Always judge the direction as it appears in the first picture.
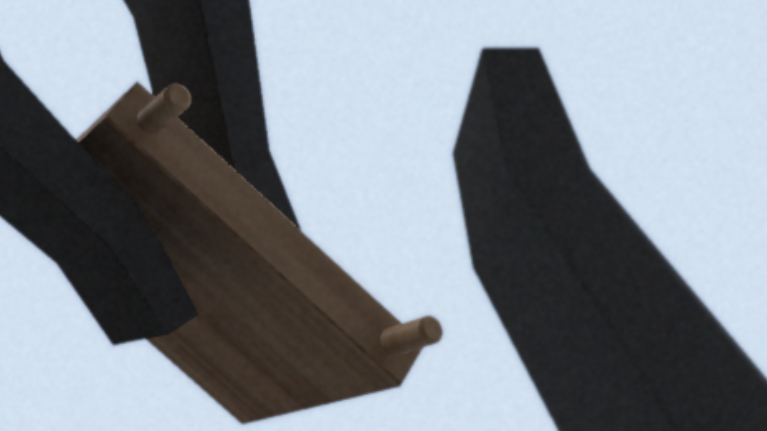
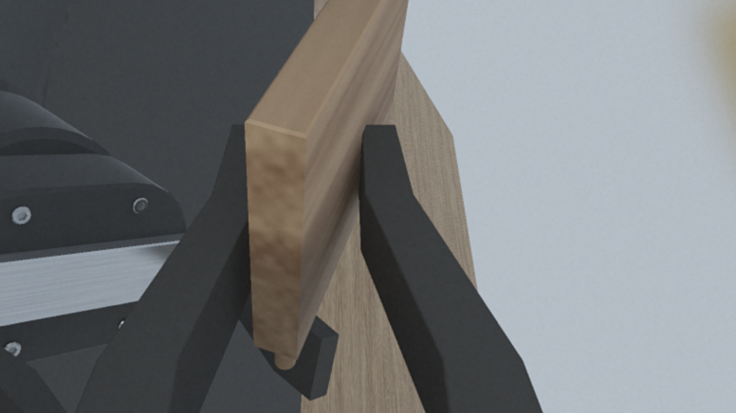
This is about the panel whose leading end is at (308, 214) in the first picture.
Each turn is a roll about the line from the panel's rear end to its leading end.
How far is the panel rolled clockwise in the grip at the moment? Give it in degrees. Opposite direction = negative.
-19.0
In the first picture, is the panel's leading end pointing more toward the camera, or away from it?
toward
